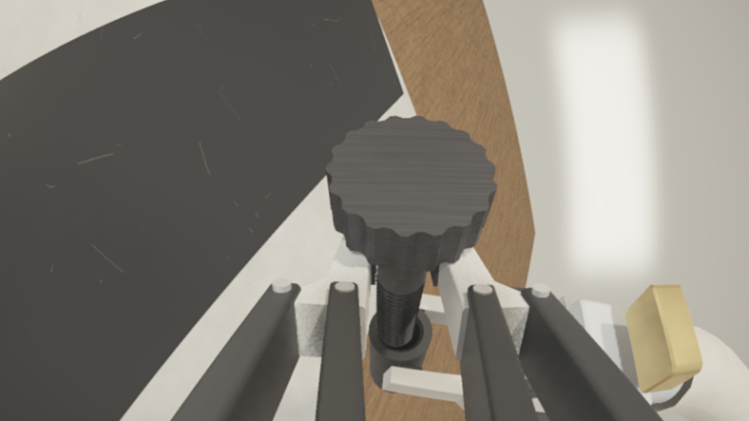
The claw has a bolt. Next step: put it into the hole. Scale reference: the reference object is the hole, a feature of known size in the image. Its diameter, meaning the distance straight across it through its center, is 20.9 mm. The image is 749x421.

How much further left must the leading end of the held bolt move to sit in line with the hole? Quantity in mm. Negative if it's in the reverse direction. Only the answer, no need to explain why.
-2.9
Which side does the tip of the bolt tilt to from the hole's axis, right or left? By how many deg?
0.0°
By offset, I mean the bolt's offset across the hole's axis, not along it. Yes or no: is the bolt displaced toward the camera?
Yes
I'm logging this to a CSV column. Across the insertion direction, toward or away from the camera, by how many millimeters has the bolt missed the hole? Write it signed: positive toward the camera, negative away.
1.0
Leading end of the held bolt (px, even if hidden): (395, 330)
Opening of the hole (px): (400, 330)
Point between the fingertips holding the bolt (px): (403, 245)
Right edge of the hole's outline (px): (420, 333)
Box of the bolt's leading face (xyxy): [377, 314, 412, 346]
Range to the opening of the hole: 21.0 cm
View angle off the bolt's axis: 22.7°
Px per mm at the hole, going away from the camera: 1.8
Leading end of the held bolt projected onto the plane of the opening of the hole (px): (394, 331)
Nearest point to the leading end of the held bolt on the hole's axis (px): (400, 329)
